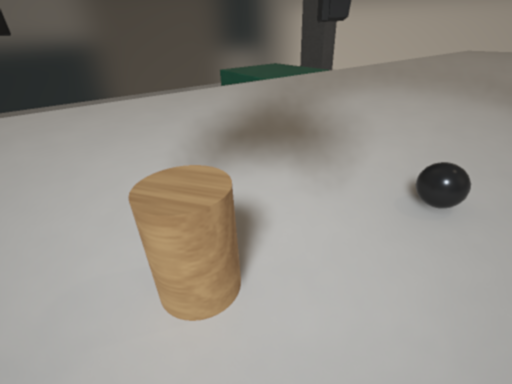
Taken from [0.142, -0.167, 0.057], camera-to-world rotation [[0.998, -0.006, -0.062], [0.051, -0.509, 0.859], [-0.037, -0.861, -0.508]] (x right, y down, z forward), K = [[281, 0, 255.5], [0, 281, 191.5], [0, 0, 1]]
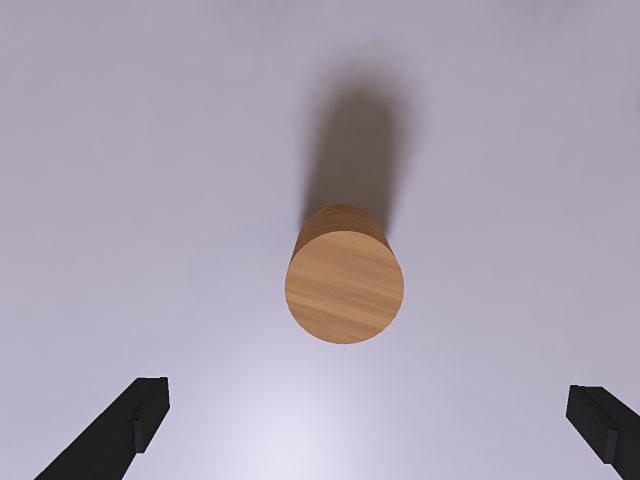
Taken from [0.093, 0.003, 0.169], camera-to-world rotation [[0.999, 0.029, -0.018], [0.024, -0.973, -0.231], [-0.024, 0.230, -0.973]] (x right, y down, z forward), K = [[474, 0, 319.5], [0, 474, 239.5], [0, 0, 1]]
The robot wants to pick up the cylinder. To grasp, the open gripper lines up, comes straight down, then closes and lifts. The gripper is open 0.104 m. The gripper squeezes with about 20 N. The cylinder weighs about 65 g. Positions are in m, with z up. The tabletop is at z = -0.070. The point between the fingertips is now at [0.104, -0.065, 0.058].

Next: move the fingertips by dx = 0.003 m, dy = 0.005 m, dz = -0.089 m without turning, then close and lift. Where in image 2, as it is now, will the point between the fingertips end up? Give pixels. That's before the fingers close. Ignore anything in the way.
[358, 274]

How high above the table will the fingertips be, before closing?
0.039 m

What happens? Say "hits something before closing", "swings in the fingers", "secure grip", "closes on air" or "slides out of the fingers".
secure grip

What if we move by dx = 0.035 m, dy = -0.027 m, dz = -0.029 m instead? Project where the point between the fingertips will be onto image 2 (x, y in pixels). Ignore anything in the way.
[462, 423]

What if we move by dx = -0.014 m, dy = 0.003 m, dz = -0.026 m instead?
[317, 340]

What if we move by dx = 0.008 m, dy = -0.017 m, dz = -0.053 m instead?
[374, 359]
